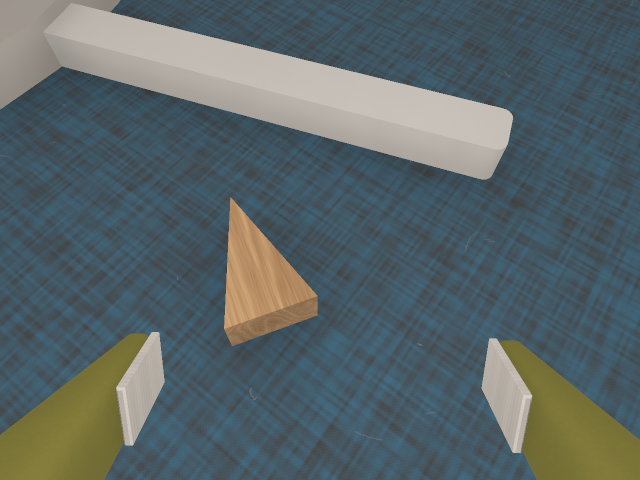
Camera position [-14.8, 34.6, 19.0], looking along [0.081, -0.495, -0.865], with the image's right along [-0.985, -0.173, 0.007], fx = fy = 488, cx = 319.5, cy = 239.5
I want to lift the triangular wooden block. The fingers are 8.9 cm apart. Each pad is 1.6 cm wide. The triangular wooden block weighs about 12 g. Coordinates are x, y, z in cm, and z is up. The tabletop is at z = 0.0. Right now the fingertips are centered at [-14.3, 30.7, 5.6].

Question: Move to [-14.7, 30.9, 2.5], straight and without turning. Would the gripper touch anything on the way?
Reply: No.
